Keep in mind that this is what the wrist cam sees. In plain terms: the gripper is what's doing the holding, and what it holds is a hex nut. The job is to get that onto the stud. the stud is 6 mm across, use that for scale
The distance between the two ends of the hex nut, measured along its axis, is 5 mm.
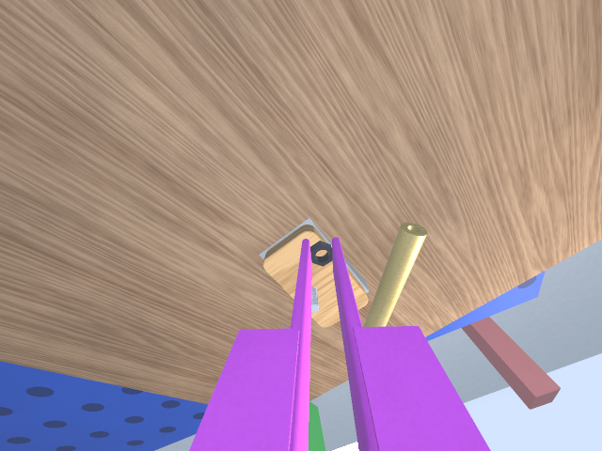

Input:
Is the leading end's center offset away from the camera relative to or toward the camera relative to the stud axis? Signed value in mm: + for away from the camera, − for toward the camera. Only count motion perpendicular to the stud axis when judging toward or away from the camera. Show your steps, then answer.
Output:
Leading end at (320, 250), stud at (313, 308)
Gap along the axis ≈ 4.2 mm
Pushed straight on, it lands at (319, 246)
Its miss has a component of 60.8 px toward the camera
Scale that way ≈ 1.63 px/mm
Offset = 60.8 / 1.63 = 37.3 mm
So: -37.3
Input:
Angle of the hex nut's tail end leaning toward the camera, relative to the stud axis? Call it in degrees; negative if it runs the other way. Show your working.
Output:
Leading end at (320, 250)
10 mm back along its center line: (324, 262)
If it were straight, that would be at (322, 261)
The difference has a component of 0.9 px away from the camera
At about 2.04 px/mm, that's 0.9 / 2.04 = 0.4 mm
Its tail end leans asin(0.4 / 10) = 2° that way, so its leading end points toward the camera
So: -2
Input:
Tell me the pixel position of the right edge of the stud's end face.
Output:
(318, 308)
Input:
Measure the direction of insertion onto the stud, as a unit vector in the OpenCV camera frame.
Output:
[-0.01, -0.36, 0.93]
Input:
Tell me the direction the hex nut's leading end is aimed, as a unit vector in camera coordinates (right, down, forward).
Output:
[-0.10, -0.38, 0.92]
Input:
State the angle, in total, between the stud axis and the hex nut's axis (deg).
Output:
5 degrees
